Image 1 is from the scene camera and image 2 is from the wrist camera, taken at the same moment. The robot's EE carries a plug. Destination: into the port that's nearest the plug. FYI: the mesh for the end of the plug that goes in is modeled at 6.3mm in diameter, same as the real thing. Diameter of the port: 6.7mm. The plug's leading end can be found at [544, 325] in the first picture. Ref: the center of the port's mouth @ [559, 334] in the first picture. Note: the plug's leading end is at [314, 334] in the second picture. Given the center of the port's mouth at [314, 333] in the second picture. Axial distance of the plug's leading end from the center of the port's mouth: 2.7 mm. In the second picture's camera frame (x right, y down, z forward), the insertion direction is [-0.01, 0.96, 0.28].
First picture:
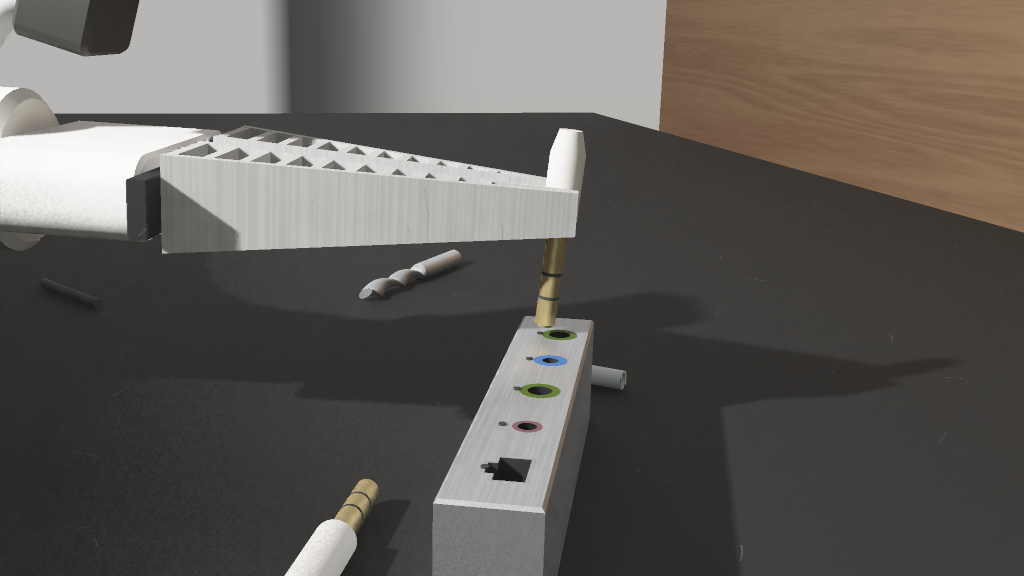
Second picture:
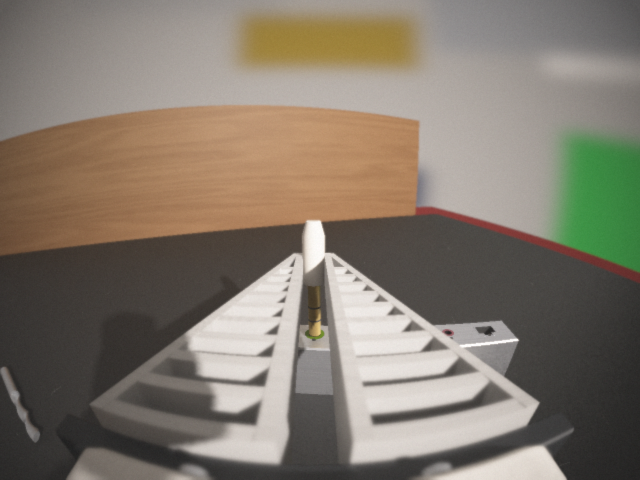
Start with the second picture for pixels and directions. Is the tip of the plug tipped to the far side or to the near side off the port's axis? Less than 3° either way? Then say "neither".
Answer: Near side
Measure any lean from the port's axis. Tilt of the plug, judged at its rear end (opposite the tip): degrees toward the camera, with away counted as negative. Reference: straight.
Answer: -5°
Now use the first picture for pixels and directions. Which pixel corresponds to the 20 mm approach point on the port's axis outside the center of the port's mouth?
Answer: [562, 272]
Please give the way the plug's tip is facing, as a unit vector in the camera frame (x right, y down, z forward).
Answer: [-0.12, 0.96, 0.24]
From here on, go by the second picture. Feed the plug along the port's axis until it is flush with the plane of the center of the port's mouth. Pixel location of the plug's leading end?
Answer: [314, 338]
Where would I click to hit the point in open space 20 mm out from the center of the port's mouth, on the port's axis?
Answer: [314, 302]
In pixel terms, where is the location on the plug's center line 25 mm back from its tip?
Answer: [314, 291]
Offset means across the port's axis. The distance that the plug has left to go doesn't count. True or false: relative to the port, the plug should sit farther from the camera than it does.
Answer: True
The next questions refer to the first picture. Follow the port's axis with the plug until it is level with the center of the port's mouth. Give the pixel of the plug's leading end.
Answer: [544, 334]
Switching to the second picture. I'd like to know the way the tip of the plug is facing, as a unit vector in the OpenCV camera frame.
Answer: [0.01, 0.98, 0.18]
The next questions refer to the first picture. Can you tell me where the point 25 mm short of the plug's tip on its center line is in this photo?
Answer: [555, 247]
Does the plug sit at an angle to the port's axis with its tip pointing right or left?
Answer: Left
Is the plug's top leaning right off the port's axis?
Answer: Yes
